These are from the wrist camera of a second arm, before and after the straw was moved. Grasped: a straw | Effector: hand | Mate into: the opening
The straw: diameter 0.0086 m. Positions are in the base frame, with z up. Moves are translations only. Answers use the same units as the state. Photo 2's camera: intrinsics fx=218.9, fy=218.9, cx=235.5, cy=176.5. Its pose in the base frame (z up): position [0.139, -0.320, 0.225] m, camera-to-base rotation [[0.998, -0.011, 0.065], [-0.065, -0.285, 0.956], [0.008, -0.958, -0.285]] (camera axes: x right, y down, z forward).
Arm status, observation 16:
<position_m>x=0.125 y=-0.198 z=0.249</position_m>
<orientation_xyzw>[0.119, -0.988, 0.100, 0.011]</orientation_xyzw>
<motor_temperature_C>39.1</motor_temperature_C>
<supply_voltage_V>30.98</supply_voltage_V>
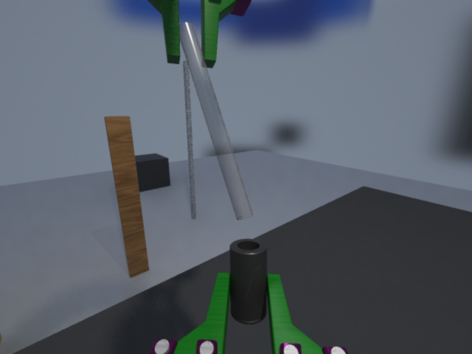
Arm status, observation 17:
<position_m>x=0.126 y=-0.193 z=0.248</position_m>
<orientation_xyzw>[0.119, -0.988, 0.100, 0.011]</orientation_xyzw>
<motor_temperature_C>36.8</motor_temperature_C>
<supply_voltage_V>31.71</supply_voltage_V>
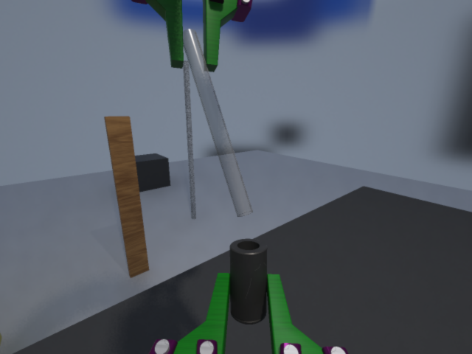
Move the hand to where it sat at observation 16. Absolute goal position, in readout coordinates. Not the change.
x=0.125 y=-0.198 z=0.249
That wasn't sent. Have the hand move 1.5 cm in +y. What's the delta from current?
x=0.000 y=0.015 z=0.000
